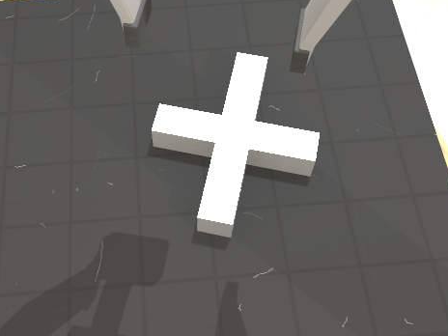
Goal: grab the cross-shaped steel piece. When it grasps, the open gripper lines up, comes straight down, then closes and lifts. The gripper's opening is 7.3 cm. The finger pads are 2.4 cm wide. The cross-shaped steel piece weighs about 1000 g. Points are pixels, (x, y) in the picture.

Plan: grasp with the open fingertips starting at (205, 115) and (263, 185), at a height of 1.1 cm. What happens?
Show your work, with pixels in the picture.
Way in: a finger hits the cross-shaped steel piece at (189, 113).
Answer: A finger hits the cross-shaped steel piece on the way in.
